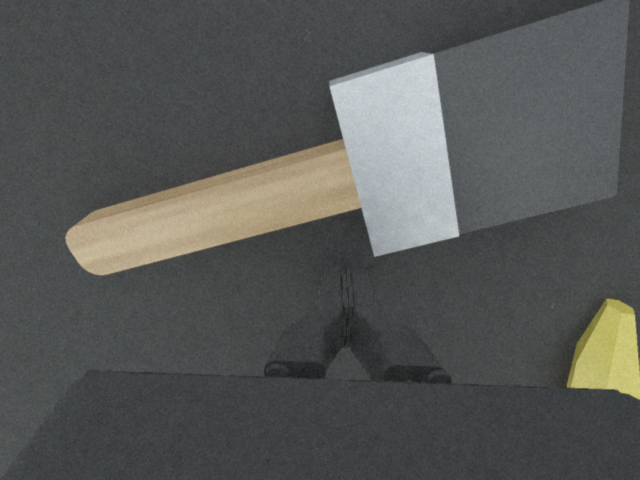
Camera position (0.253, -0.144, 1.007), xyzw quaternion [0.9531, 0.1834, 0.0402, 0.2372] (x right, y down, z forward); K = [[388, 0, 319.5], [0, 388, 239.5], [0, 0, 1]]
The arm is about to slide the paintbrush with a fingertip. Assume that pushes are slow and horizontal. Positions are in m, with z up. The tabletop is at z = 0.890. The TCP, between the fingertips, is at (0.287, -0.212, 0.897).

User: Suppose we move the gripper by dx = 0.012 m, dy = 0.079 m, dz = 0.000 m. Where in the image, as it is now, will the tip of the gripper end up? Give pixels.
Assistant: (507, 67)

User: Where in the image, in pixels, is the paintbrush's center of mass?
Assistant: (374, 167)

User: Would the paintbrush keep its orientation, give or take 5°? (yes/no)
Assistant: no

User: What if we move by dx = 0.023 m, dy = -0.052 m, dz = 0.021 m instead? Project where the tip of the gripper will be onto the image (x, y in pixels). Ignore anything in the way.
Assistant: (348, 448)

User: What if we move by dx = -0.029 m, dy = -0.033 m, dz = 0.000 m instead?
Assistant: (234, 330)

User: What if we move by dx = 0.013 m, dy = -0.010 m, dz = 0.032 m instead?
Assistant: (377, 389)

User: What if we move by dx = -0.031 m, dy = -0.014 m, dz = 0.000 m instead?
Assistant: (244, 288)
